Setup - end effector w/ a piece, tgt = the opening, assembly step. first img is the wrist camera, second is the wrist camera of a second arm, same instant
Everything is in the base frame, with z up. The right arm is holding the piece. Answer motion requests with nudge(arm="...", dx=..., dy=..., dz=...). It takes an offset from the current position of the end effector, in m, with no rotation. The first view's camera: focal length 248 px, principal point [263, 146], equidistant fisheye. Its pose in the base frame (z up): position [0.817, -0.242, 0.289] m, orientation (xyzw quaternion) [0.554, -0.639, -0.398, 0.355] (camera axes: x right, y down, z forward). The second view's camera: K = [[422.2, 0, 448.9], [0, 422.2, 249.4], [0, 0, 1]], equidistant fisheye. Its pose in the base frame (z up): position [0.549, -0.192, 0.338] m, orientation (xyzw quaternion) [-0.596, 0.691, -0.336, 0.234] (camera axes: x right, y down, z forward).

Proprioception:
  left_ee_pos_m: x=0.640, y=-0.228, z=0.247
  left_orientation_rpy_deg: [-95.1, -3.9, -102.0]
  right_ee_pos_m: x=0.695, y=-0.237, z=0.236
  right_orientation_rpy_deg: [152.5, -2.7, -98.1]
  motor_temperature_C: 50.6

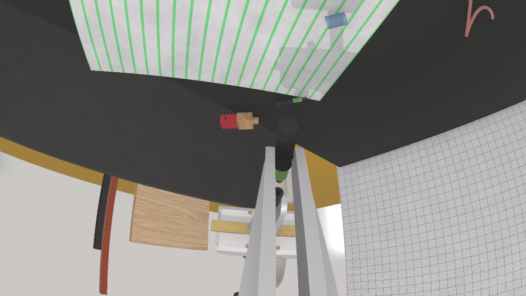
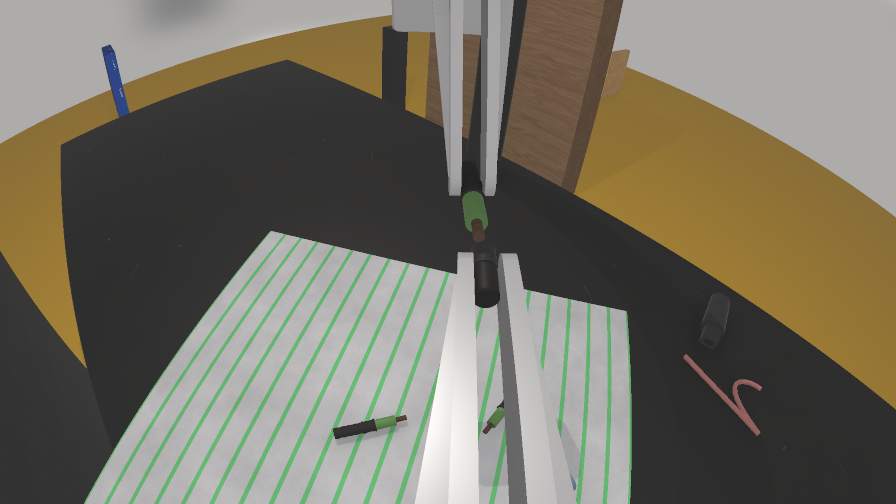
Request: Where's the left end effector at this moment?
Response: x=0.640, y=-0.228, z=0.247
